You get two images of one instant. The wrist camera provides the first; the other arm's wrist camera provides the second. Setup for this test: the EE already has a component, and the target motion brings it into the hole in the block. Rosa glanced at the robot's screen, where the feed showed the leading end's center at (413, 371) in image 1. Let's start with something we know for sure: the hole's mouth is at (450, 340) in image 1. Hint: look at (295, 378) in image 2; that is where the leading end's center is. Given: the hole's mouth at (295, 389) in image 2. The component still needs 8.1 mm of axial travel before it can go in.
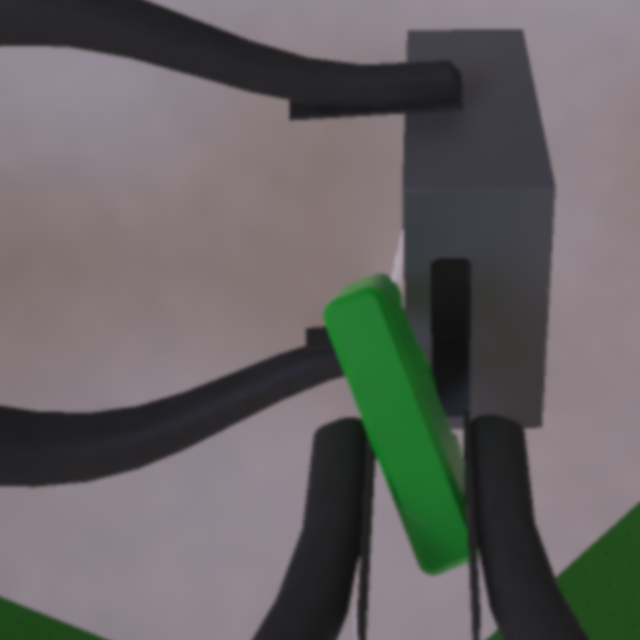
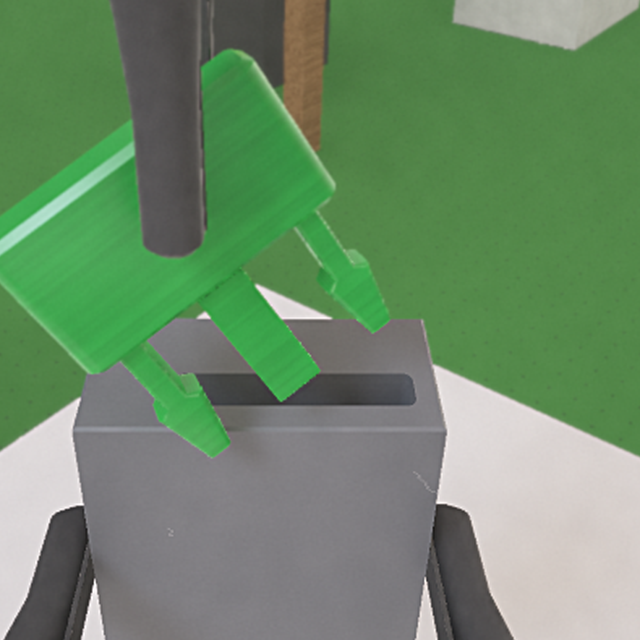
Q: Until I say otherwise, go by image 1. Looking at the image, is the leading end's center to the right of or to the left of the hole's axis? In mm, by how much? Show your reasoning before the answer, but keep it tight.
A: Leading end at (413, 371), hole at (450, 340)
Gap along the axis ≈ 8.1 mm
Pushed straight in, it lands at (414, 340)
Its miss has a component of 36.7 px to the left
Scale that way ≈ 5.63 px/mm
Offset = 36.7 / 5.63 = 6.5 mm
=> Left, 6.5 mm

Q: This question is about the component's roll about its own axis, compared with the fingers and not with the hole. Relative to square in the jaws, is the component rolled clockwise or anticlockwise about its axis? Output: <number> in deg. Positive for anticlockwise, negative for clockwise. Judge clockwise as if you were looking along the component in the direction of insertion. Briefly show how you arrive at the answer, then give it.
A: Across its leading end, its midline runs from (398, 378) to (429, 365)
Square in the fingers, that would run from (397, 372) to (430, 371)
So it's rolled about 21° anticlockwise
=> 21

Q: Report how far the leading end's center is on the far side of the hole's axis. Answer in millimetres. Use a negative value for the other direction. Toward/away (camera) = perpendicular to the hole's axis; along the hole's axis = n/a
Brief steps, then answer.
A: Image 1: leading end at (413, 371), hole at (450, 340)
Image 2: leading end at (295, 378), hole at (295, 389)
Let g be the gap along the axis, d the offset away from image 1's camera, and s the offset to the right in image 1
s ≈ -6.5 mm
In image 1 it looks 4.9 mm out along the axis: 0.64 g + 0.77 d + 0.02 s = 4.9
In image 2 it looks 0.0 mm across the axis (right is positive): 1.0 d - 0.04 s = 0.0
Solving: g = 8.2 mm, d = -0.3 mm
=> -0.3

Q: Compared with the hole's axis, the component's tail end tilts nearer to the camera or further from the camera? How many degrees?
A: Nearer, 31°

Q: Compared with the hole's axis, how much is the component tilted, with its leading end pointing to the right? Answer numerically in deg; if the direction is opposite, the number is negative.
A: 1

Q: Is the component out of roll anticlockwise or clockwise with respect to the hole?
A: Anticlockwise

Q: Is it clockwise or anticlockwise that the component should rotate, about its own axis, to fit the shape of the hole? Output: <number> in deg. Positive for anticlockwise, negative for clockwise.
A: -22
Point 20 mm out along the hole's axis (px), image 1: (453, 422)
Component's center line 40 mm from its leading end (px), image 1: (401, 426)
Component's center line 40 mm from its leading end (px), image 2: (122, 163)
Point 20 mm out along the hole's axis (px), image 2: (298, 280)
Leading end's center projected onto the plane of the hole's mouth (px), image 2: (294, 420)

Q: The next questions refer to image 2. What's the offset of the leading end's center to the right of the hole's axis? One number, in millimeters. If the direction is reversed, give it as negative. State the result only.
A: 0.0

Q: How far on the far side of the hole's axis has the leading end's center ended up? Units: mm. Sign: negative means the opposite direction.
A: -6.5

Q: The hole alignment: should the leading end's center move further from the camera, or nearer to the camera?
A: Further
